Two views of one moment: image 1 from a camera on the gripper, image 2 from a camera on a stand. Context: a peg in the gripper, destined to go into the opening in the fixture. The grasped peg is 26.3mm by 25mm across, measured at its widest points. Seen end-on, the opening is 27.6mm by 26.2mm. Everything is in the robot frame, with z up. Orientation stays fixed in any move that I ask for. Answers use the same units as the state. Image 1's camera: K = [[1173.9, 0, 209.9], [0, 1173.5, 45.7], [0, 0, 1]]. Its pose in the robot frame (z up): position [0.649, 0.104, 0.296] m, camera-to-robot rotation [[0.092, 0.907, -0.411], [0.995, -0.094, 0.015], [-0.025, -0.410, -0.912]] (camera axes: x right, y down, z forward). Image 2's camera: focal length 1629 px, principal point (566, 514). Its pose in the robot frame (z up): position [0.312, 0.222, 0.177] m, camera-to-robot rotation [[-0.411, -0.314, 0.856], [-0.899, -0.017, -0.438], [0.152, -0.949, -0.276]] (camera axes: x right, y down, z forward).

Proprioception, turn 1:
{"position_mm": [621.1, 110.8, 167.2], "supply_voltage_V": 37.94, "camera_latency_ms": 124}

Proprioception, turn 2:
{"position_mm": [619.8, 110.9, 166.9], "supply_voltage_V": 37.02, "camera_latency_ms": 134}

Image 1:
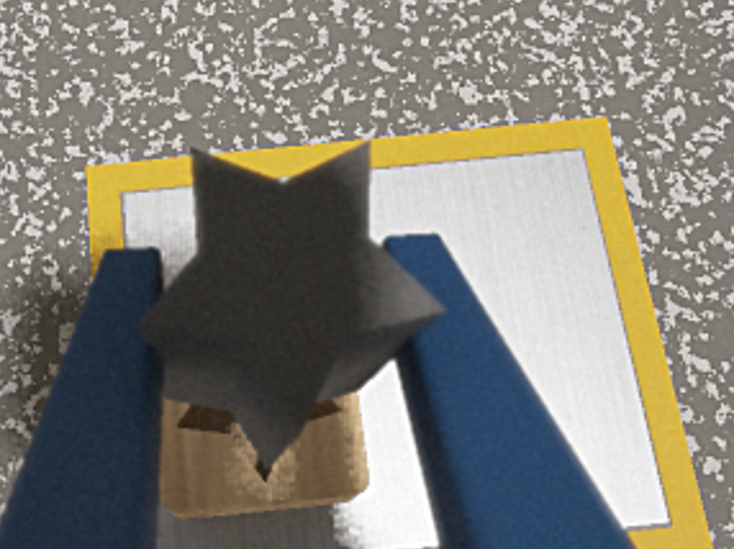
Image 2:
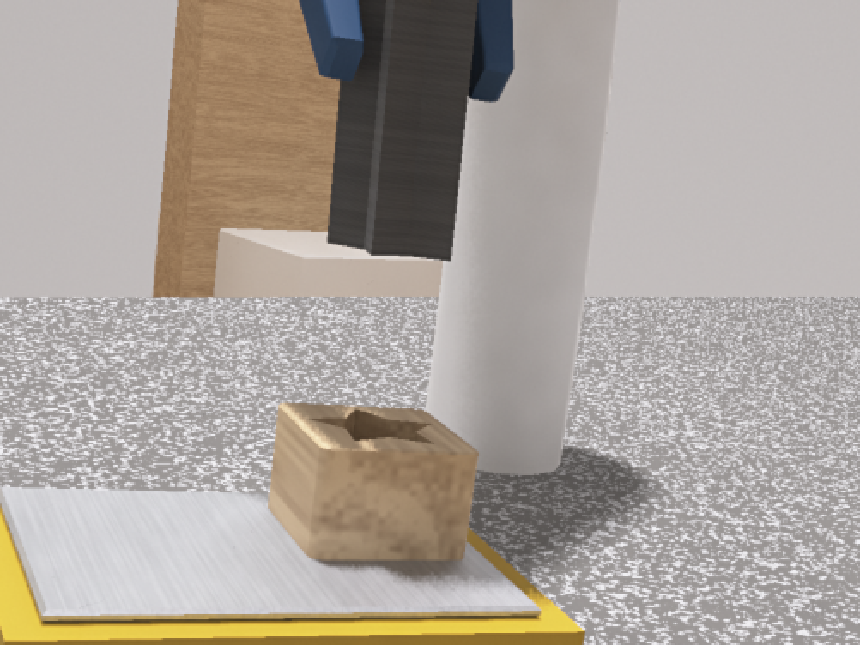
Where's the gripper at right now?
[619.8, 110.9, 166.9]

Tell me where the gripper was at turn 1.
[621.1, 110.8, 167.2]
